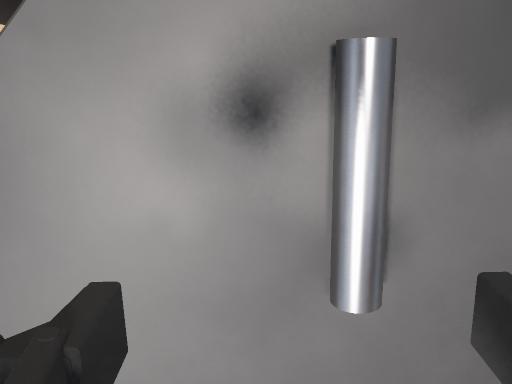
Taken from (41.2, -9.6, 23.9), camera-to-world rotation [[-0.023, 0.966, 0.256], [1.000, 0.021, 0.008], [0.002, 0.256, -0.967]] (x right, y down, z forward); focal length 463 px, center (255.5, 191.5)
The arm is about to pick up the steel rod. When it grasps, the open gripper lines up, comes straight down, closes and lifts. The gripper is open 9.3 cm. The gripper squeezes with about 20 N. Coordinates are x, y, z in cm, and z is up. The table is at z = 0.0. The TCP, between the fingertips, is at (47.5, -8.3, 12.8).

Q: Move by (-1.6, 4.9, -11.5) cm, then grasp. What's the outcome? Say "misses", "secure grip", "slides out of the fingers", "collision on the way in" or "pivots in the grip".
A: secure grip

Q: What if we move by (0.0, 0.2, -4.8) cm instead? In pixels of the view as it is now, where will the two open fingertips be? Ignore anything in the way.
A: (164, 250) and (418, 244)

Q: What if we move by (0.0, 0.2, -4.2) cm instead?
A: (161, 256) and (423, 249)

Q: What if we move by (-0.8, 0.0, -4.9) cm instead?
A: (160, 228) and (415, 222)
